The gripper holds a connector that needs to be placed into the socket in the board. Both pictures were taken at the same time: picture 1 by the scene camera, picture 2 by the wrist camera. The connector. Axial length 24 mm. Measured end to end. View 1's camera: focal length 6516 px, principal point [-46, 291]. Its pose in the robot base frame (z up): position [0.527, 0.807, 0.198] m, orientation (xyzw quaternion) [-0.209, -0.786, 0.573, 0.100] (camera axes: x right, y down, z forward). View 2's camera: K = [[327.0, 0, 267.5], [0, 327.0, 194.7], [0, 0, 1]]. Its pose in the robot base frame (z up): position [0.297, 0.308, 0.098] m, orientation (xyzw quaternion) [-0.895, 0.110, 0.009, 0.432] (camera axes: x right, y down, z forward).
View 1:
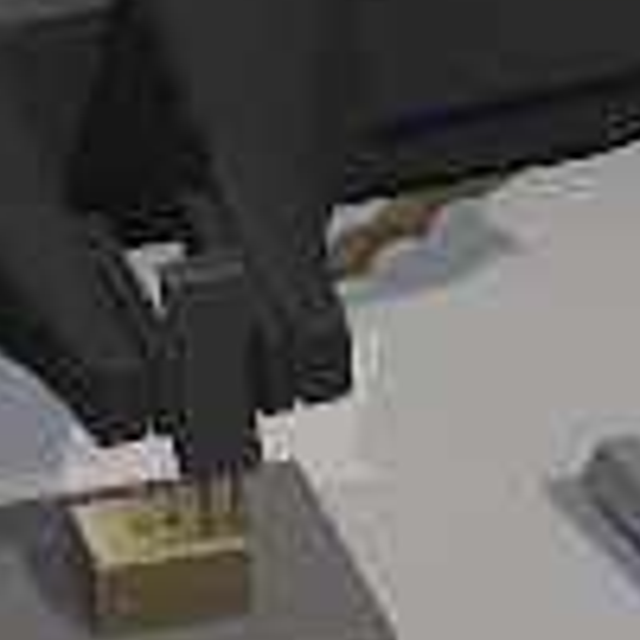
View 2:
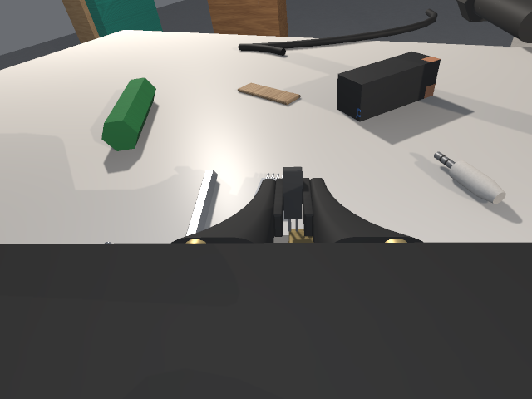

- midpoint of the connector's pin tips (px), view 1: [224, 531]
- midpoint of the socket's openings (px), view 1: [156, 522]
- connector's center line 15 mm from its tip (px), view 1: [210, 365]
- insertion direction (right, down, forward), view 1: [0.05, 0.89, 0.46]
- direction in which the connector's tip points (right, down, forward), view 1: [0.09, 0.86, 0.50]
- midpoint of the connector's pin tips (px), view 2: [293, 230]
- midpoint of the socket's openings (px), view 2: [306, 236]
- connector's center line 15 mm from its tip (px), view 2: [292, 193]
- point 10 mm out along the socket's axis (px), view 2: [305, 212]
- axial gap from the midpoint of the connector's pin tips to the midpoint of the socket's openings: 0.0002 m
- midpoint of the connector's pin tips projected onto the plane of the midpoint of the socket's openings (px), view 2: [293, 231]
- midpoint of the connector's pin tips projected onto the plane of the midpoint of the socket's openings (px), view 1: [224, 534]

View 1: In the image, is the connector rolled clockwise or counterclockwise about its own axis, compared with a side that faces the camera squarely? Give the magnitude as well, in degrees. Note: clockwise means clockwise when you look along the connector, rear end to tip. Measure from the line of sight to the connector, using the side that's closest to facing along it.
Can't tell exactly from this view: probably between 0° and 65° counterclockwise. I'd look again from closer, or from another side.

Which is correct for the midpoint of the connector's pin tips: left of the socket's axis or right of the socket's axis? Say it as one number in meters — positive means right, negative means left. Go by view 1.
+0.0052

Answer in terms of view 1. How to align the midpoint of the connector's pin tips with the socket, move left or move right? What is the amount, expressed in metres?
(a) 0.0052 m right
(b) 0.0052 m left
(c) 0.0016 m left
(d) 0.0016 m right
b

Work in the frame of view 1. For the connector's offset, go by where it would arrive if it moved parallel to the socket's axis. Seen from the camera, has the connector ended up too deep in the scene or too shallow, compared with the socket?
Too shallow

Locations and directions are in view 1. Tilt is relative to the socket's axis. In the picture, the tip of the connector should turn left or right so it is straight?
left

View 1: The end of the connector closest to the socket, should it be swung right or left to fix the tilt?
It should be swung left.

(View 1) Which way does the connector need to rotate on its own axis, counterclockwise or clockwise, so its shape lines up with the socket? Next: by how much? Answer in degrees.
Hard to tell from this view: probably between 5° clockwise and 30° counterclockwise. I'd look again from closer, or from another side.

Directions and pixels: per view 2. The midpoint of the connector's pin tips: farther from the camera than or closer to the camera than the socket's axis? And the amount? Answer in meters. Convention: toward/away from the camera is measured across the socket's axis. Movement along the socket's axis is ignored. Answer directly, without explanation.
0.0035 m farther

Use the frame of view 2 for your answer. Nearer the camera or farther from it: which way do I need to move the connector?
Nearer the camera.

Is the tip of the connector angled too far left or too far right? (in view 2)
Too far left
